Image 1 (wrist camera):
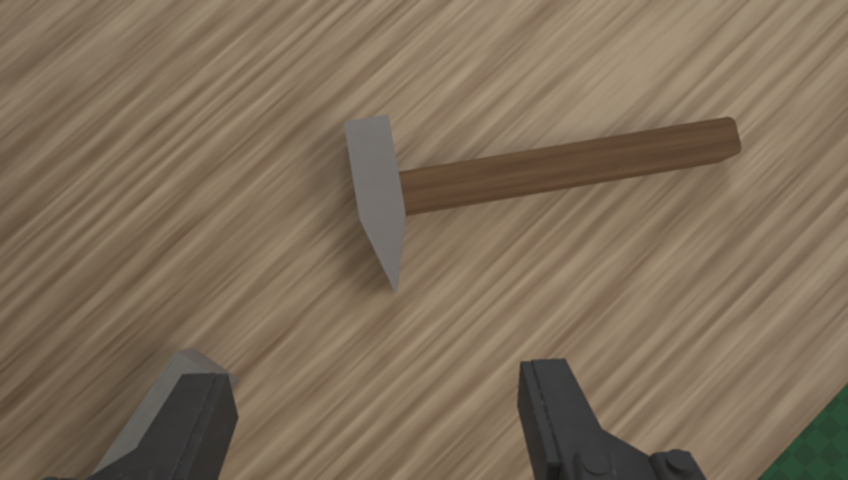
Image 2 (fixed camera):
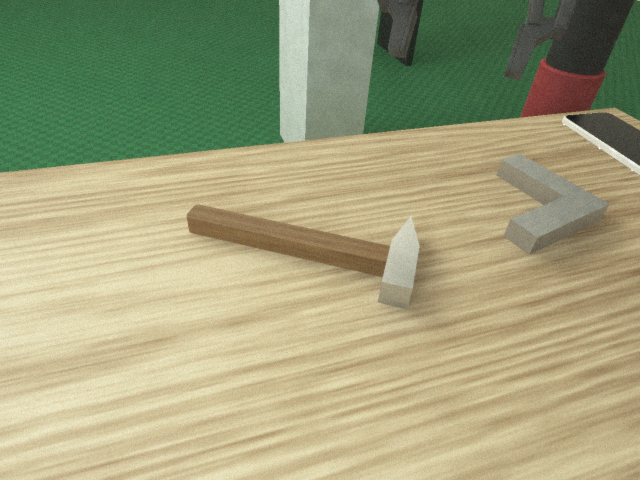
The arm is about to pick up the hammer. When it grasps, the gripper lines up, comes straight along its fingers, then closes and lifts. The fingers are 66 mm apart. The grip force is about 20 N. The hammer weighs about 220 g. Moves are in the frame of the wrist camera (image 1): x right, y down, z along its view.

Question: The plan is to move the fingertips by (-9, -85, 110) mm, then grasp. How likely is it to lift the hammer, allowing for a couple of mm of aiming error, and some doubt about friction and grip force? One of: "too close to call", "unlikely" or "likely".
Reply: unlikely

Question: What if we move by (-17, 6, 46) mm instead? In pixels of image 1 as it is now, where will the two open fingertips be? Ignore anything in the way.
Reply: (228, 372) and (438, 363)
